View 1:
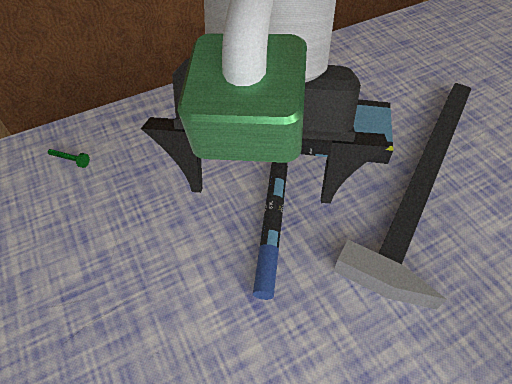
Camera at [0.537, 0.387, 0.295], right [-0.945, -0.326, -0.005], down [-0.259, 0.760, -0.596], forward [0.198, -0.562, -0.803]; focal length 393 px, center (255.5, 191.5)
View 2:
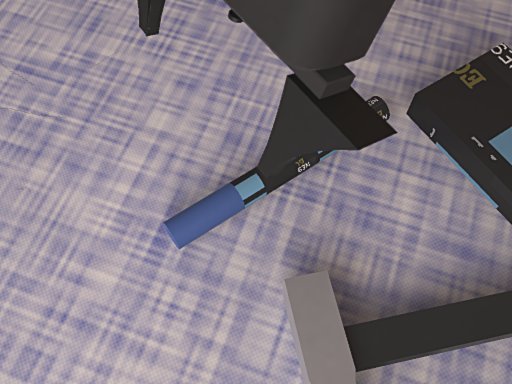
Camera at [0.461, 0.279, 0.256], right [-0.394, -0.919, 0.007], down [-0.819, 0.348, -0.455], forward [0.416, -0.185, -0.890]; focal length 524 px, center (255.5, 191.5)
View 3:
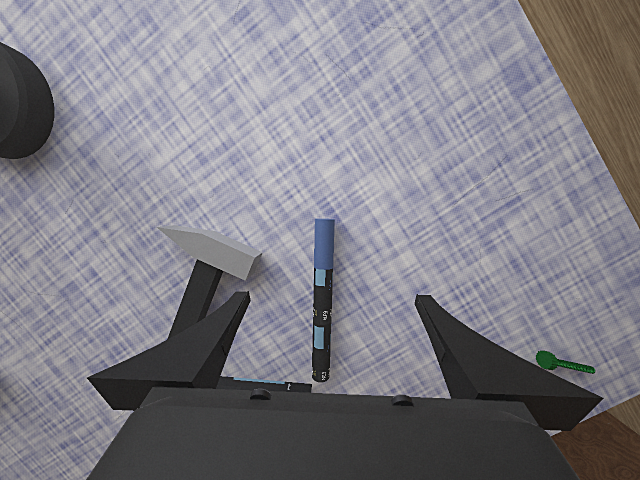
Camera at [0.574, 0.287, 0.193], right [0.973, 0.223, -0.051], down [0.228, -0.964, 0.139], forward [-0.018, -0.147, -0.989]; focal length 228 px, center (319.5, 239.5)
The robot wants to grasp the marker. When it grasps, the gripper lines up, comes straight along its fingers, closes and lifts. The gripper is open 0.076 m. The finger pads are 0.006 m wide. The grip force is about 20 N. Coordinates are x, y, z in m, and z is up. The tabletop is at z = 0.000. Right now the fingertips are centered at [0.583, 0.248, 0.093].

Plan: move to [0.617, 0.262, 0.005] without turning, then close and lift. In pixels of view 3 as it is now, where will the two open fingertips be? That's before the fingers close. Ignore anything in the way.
[329, 249] and [422, 249]

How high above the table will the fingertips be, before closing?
0.005 m

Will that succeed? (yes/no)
no
